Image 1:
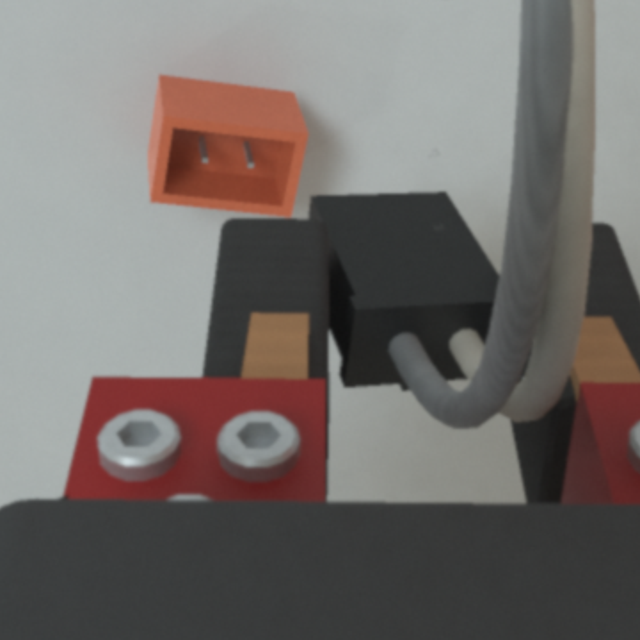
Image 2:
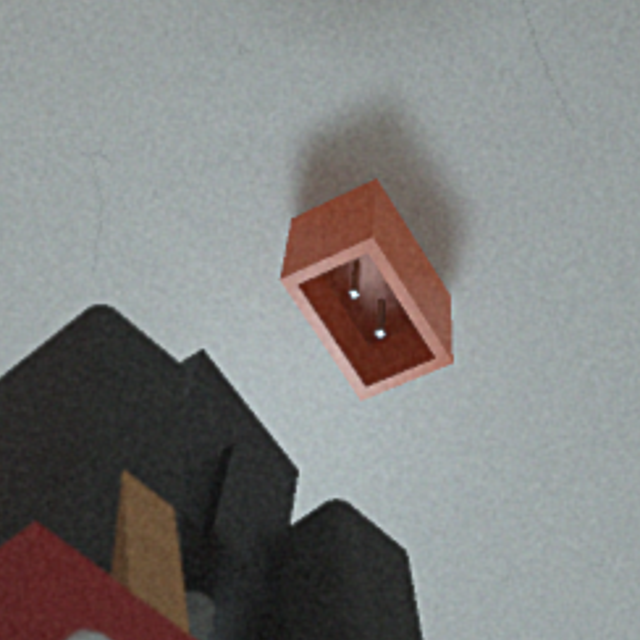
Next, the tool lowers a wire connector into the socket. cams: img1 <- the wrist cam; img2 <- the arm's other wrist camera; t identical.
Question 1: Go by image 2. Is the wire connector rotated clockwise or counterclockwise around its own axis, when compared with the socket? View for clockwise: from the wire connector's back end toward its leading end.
counterclockwise
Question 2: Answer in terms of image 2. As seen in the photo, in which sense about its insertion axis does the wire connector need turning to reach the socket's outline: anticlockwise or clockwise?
clockwise
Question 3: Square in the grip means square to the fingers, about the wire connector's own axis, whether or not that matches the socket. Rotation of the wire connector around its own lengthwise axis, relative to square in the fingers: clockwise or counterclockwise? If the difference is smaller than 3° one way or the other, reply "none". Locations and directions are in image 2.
clockwise
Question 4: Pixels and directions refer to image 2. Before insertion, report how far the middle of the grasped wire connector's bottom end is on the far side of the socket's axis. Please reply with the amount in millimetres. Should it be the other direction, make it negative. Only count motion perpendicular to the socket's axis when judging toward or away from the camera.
-5
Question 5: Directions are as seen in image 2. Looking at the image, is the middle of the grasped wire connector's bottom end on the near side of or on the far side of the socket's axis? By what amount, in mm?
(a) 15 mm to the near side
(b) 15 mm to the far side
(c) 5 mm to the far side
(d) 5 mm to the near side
d
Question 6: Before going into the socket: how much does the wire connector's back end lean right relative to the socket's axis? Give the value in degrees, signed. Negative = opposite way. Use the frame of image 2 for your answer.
-1
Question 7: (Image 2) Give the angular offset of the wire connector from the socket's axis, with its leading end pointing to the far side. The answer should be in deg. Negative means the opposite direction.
6
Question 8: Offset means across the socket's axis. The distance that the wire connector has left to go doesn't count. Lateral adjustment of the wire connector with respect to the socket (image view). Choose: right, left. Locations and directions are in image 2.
Right
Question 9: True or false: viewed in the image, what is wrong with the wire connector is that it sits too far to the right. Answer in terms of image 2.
False
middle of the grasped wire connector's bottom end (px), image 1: [373, 226]
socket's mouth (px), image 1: [229, 168]
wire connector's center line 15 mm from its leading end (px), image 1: [415, 306]
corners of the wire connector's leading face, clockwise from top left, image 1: [310, 194], [445, 190], [433, 257], [302, 262]
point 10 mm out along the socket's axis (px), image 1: [236, 203]
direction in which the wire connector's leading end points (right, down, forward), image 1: [-0.24, -0.51, 0.82]
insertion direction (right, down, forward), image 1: [-0.15, -0.46, 0.87]
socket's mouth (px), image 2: [366, 321]
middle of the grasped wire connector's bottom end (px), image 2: [215, 429]
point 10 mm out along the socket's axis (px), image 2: [363, 374]
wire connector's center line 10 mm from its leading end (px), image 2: [197, 493]
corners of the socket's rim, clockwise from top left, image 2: [296, 284], [367, 252], [436, 358], [365, 387]
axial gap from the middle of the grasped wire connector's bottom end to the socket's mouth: 28 mm
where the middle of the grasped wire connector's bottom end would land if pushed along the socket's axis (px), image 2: [252, 268]
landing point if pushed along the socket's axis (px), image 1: [332, 121]
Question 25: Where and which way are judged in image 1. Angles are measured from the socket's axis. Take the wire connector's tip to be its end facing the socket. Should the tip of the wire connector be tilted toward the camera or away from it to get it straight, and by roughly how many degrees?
Away from the camera, 5°
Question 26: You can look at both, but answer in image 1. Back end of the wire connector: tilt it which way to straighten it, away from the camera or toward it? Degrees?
Toward the camera, 5°
